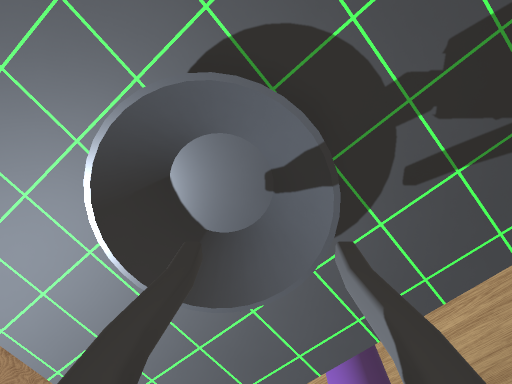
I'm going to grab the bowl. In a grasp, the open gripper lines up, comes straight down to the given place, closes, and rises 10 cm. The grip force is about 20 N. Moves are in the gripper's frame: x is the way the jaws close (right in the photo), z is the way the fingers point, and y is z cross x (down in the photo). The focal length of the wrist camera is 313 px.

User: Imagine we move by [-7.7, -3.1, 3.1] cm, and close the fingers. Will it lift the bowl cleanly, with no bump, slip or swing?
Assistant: No

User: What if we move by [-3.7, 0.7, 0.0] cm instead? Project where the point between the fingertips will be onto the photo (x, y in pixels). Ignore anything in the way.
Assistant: [200, 263]

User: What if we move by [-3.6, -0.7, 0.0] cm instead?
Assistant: [201, 240]

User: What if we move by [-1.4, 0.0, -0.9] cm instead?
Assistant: [240, 261]
